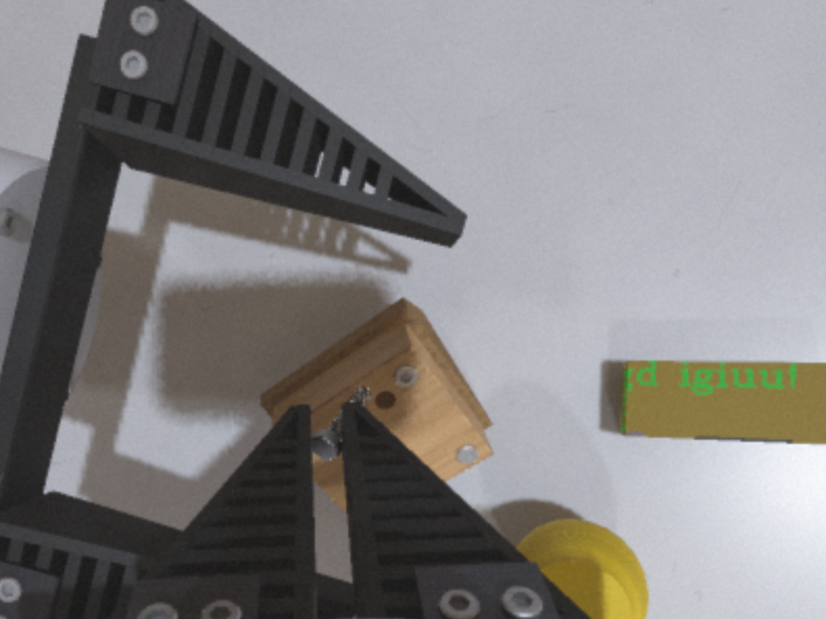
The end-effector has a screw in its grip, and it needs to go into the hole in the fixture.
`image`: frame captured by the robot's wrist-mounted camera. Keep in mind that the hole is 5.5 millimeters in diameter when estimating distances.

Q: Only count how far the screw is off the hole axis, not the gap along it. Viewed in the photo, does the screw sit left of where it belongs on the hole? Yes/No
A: Yes

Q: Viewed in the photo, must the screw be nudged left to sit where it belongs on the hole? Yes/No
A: No

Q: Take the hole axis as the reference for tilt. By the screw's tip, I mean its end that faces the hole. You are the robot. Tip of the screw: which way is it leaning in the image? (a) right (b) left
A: a

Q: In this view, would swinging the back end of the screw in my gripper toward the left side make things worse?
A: Yes

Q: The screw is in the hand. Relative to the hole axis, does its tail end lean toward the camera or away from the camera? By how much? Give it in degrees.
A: away, 1.0°

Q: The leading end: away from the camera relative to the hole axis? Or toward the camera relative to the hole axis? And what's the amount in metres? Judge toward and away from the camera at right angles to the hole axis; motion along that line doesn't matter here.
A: toward, 0.0055 m

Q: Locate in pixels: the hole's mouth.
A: (385, 400)

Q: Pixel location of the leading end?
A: (364, 392)

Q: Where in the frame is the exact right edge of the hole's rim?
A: (395, 398)

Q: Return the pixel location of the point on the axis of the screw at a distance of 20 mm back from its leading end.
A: (328, 441)

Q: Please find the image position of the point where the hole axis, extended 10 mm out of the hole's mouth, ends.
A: (389, 421)

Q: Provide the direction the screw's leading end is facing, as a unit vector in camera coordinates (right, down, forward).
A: [0.43, -0.57, 0.70]

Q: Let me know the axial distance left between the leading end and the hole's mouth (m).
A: 0.0037 m

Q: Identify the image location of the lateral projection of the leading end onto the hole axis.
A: (386, 408)

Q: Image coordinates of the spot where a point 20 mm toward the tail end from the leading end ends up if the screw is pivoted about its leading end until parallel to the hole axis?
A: (372, 438)

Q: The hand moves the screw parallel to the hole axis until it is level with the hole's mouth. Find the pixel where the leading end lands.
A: (363, 385)
